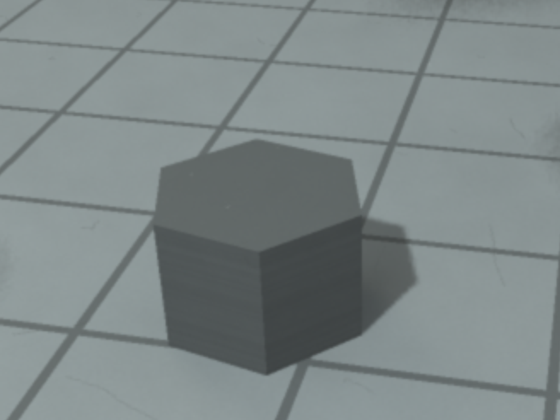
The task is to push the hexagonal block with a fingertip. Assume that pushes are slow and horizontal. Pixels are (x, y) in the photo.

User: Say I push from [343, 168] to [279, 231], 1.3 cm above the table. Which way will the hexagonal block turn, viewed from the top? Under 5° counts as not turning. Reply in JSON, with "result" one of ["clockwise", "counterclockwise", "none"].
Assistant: {"result": "none"}
